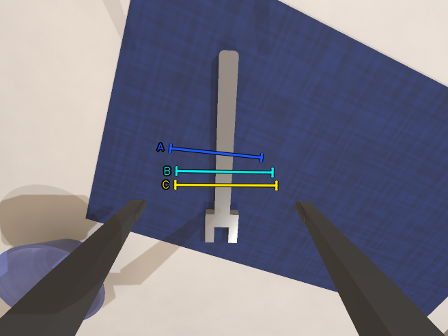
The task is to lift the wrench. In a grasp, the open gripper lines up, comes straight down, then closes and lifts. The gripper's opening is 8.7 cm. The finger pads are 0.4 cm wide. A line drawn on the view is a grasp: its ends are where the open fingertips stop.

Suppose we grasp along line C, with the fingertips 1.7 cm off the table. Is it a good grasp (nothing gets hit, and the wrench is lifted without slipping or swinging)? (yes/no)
no
